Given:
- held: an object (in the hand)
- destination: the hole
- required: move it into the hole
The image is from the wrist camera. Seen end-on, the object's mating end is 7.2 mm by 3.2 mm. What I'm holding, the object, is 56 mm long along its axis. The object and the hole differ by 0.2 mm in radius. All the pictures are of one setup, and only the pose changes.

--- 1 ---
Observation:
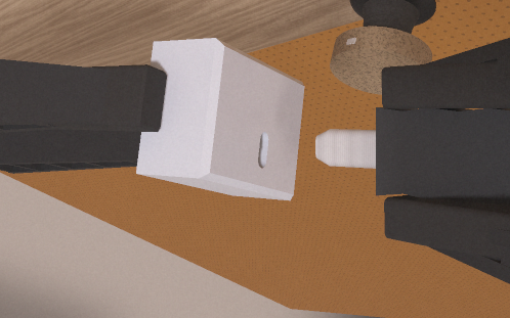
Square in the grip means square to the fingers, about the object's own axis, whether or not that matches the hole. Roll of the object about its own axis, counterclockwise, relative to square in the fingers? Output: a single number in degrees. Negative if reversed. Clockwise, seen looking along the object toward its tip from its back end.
0.0
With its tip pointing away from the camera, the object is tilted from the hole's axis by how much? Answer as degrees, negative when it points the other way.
0.0
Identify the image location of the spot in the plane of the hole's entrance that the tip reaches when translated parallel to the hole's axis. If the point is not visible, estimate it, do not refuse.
[262, 144]

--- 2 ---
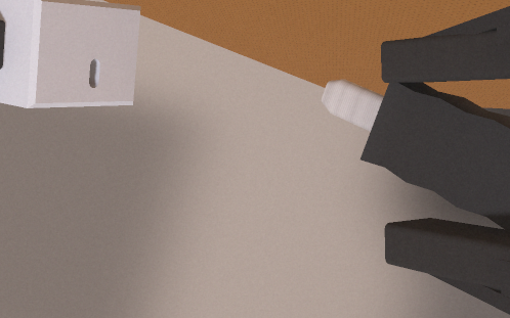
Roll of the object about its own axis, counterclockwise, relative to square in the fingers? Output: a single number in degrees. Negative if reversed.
-0.1
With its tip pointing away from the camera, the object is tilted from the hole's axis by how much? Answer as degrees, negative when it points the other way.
-1.1
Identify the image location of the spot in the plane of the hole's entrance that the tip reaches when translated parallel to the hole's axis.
[91, 61]

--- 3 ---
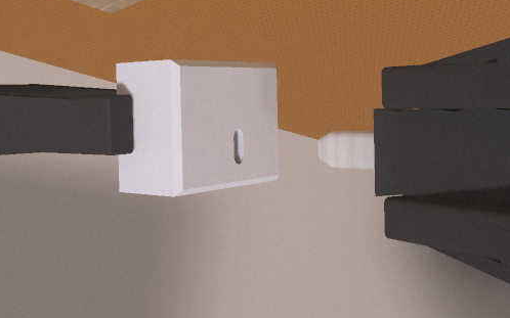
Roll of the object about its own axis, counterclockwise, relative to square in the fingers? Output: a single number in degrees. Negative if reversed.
0.0
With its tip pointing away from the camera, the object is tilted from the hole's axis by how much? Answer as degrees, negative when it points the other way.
0.0
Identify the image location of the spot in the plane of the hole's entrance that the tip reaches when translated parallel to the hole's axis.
[238, 146]

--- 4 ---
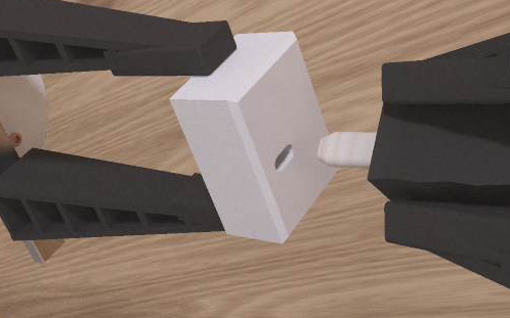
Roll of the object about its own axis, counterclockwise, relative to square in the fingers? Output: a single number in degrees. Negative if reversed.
-27.5
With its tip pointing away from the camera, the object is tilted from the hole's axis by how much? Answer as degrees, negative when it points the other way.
-1.1
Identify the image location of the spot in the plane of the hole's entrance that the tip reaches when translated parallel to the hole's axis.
[273, 145]

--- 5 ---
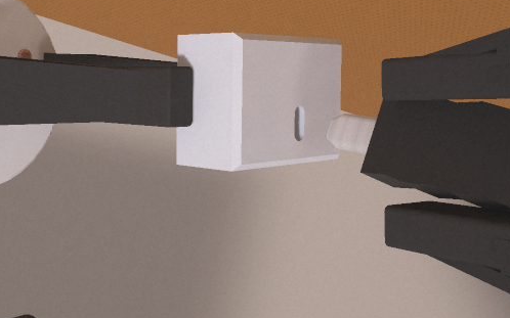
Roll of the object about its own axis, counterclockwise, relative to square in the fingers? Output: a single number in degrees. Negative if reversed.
-19.7
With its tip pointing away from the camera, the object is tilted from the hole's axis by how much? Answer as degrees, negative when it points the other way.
+6.9
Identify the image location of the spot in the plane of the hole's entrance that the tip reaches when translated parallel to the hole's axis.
[292, 126]

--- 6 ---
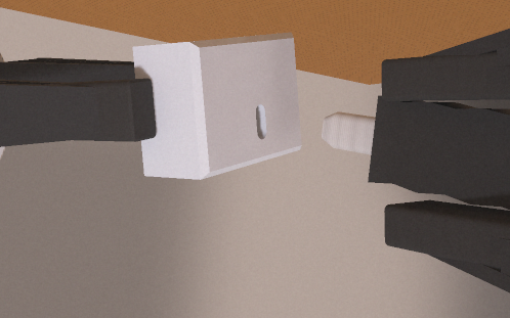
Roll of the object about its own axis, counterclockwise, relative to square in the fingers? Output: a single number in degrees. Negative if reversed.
-1.9
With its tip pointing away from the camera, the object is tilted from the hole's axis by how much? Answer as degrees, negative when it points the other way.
+4.1
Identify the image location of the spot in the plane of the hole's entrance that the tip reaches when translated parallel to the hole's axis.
[259, 127]

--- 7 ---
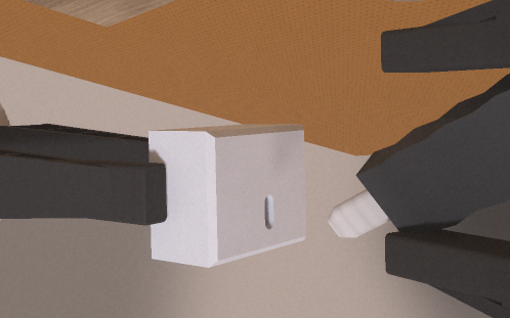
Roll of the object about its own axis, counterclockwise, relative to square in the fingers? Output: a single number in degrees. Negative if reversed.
+21.7
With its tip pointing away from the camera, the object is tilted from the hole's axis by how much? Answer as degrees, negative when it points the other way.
+9.3
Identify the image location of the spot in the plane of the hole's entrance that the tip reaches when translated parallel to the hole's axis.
[257, 219]

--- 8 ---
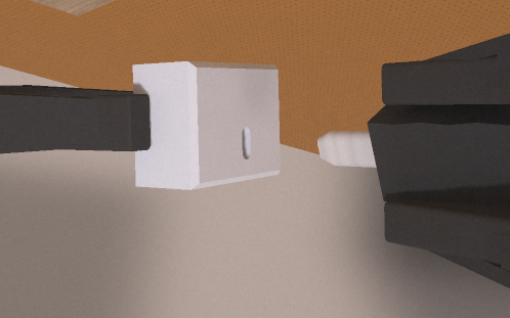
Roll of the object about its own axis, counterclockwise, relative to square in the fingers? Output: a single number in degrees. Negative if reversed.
+21.8
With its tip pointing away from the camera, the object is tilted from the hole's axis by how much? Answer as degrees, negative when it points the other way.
+3.4
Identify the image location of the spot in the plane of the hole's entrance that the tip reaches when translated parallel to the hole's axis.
[217, 145]
